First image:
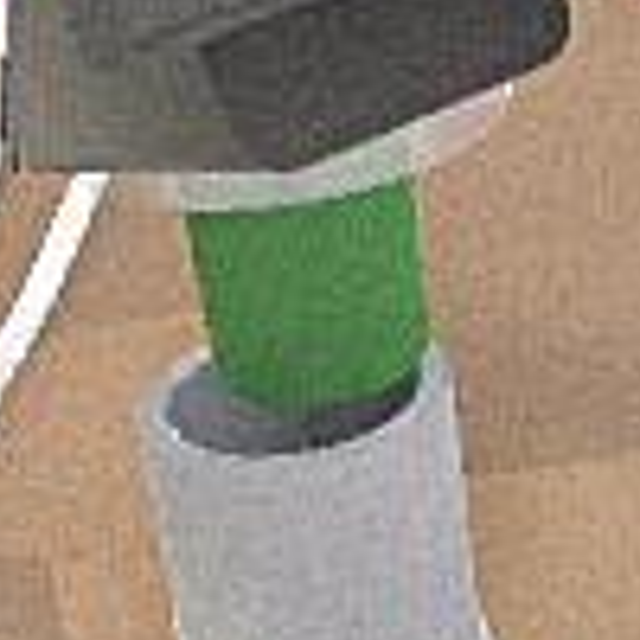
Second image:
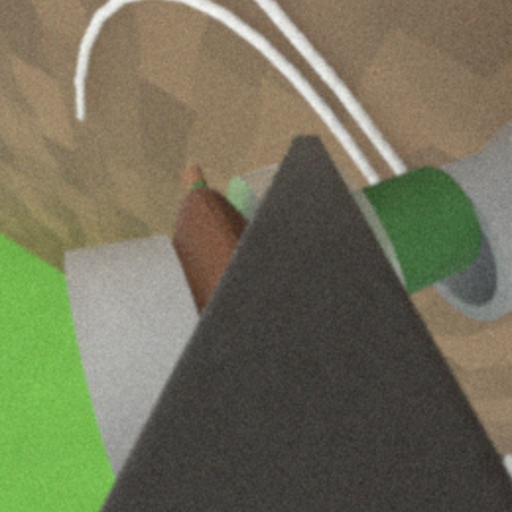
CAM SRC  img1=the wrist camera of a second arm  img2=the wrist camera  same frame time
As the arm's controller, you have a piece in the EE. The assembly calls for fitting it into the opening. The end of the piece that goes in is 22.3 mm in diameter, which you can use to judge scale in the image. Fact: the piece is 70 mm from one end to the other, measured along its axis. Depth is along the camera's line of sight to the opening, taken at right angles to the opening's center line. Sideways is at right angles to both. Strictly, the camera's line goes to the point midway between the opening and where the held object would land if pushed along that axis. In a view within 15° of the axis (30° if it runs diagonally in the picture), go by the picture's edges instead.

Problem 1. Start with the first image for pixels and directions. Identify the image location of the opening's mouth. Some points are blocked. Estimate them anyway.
(291, 391)
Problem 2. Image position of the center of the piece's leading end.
(322, 357)
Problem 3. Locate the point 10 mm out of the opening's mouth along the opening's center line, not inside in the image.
(276, 297)
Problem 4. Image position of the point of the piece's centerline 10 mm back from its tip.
(308, 264)
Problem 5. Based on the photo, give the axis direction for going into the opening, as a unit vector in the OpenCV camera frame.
[0.12, 0.77, 0.63]
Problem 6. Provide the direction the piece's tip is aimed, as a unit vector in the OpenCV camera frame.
[0.12, 0.77, 0.63]
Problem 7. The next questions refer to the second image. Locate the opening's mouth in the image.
(450, 245)
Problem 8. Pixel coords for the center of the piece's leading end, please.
(444, 214)
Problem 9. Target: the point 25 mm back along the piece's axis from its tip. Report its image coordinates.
(342, 258)
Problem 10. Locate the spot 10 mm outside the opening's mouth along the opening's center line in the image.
(412, 263)
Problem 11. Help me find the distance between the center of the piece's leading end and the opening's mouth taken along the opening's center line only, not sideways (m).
0.0001
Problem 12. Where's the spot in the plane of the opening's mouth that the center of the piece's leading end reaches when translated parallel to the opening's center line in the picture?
(444, 214)
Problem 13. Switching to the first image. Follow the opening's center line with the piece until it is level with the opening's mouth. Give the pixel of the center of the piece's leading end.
(322, 359)
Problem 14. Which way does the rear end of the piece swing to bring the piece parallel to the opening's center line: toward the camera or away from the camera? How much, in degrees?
0.0°
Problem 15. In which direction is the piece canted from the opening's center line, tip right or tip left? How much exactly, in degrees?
0.0°
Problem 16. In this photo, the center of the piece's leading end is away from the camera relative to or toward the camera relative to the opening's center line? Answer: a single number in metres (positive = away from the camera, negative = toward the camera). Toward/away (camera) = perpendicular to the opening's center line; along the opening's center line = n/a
0.0060
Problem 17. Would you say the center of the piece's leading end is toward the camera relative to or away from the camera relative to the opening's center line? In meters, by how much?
0.0060 m away
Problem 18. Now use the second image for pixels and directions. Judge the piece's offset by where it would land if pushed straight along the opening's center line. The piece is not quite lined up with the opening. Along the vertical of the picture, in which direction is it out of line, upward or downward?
Upward
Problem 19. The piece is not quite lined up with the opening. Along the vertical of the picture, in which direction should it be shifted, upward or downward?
Downward
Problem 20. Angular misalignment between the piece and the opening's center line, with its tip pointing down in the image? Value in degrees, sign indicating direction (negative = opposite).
0.0
